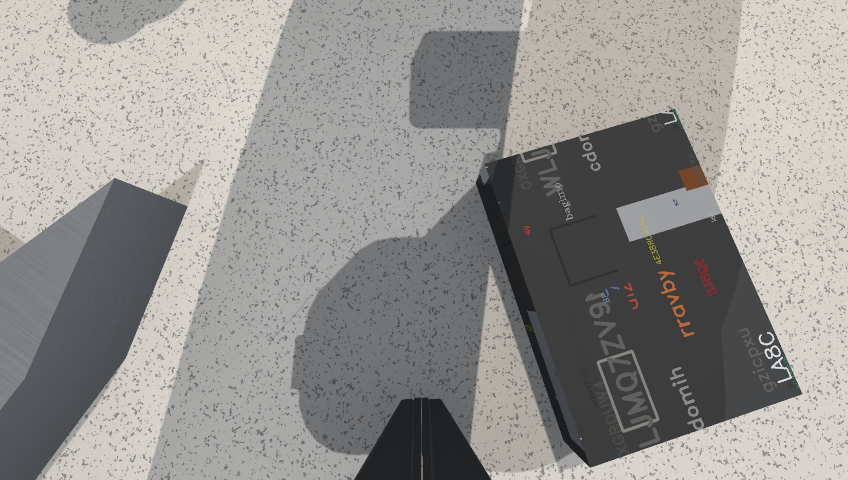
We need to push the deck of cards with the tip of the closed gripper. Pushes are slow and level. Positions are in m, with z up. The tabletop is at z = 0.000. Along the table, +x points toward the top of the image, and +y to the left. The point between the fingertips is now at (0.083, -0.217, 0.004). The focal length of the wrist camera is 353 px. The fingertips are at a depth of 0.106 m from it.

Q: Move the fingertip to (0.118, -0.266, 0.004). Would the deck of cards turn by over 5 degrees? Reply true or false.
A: false

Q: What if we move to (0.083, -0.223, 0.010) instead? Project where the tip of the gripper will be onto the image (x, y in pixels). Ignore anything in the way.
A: (443, 426)

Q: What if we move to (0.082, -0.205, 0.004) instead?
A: (380, 421)

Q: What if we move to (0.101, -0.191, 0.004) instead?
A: (335, 355)

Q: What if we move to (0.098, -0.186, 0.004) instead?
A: (320, 367)
